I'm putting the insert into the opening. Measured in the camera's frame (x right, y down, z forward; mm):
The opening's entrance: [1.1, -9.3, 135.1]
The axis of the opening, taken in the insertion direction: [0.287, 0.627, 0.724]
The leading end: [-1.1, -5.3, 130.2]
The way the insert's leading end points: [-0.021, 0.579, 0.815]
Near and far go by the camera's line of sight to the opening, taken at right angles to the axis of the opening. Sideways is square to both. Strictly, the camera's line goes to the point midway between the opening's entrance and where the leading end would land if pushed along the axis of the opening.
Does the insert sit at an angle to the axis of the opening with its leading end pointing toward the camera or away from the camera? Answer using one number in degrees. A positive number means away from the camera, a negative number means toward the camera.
11
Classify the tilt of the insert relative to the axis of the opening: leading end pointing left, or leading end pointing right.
Left
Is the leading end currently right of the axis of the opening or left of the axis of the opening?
Left
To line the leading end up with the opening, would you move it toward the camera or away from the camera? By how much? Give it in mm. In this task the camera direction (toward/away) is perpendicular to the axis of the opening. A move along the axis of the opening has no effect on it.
Away, 5.4 mm
